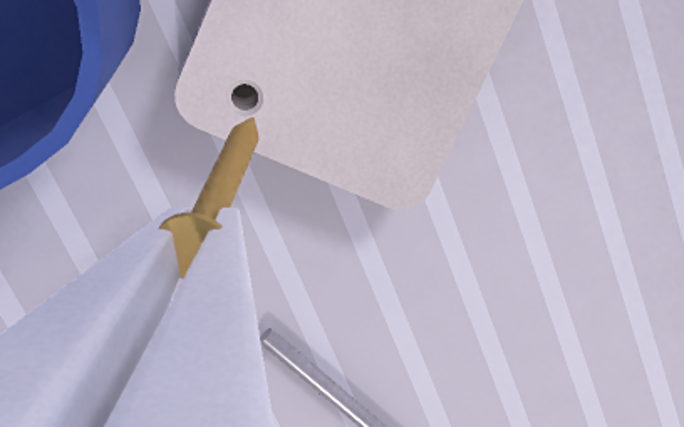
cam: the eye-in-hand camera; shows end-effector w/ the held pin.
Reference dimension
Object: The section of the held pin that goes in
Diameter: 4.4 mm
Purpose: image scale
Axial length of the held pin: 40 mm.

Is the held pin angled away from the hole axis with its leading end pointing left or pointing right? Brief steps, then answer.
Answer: Leading end at [252, 118]
30 mm back along its center line: [209, 212]
If it were straight, that would be at [258, 164]
The difference has a component of 52.8 px left
At about 7.76 px/mm, that's 52.8 / 7.76 = 6.8 mm
Its tail end leans asin(6.8 / 30) = 13° that way, so its leading end points right
=> Right

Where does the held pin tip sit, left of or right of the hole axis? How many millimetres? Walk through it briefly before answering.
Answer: Leading end at [252, 118], hole at [245, 98]
Gap along the axis ≈ 23.9 mm
Pushed straight in, it lands at [249, 92]
Its miss has a component of 4.6 px right
Scale that way ≈ 5.63 px/mm
Offset = 4.6 / 5.63 = 0.8 mm
=> Right, 0.8 mm

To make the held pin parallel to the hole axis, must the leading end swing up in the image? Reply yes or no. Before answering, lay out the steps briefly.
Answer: Leading end at [252, 118]
30 mm back along its center line: [209, 212]
If it were straight, that would be at [258, 164]
The difference has a component of 47.9 px down in the image
At about 7.31 px/mm, that's 47.9 / 7.31 = 6.6 mm
Its tail end leans asin(6.6 / 30) = 13° that way, so its leading end points up in the image
=> No

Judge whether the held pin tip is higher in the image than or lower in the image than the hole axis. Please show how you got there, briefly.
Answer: Leading end at [252, 118], hole at [245, 98]
Gap along the axis ≈ 23.9 mm
Pushed straight in, it lands at [249, 92]
Its miss has a component of 5.0 px up in the image
Scale that way ≈ 5.5 px/mm
Offset = 5.0 / 5.5 = 0.9 mm
=> Higher
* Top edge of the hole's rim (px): [244, 84]
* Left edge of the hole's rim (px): [231, 98]
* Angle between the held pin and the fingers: 0°
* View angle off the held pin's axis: 27°
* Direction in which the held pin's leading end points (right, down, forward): [0.00, -0.53, 0.85]
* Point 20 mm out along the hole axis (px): [247, 119]
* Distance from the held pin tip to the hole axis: 1.2 mm
